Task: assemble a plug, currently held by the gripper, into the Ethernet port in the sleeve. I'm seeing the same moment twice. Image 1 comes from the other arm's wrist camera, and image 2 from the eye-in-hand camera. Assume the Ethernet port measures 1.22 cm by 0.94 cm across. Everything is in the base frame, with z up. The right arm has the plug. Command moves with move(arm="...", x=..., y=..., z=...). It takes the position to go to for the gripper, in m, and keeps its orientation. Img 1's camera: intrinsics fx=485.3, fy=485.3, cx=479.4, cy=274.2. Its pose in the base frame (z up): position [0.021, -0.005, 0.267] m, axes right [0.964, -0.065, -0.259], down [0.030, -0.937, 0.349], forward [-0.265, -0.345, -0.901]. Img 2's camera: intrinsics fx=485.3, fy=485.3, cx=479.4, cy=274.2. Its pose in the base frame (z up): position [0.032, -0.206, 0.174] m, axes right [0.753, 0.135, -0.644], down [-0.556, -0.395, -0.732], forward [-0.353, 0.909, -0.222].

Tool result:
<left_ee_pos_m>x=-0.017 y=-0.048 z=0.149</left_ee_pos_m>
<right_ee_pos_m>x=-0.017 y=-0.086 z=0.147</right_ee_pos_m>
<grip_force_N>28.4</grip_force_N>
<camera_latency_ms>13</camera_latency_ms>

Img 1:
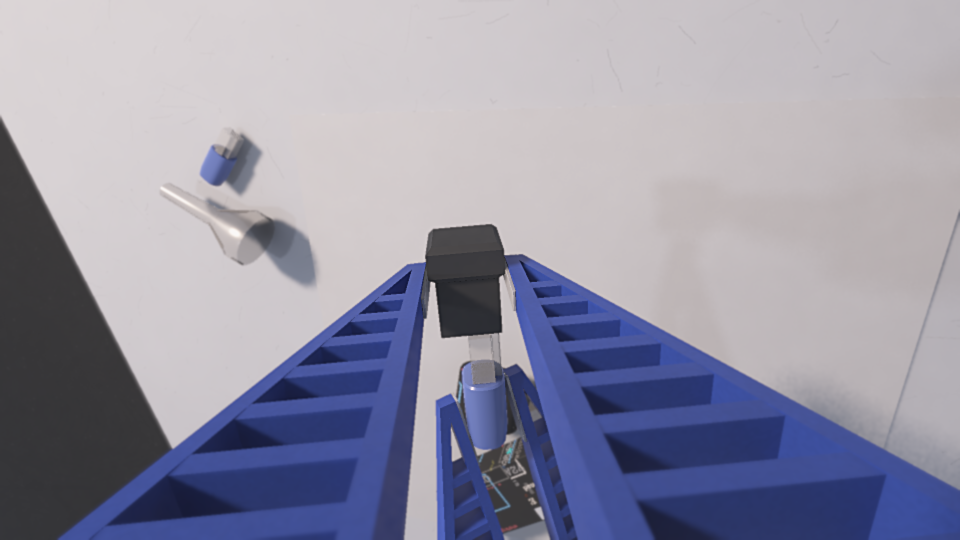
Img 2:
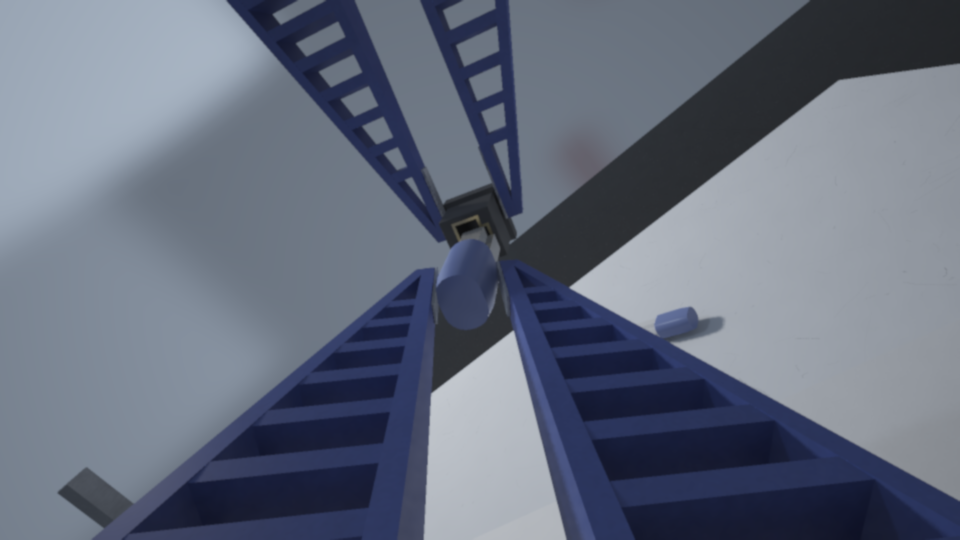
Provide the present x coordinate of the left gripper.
-0.017 m
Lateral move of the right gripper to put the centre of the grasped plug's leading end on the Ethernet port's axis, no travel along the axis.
move(arm="right", x=-0.019, y=-0.086, z=0.149)
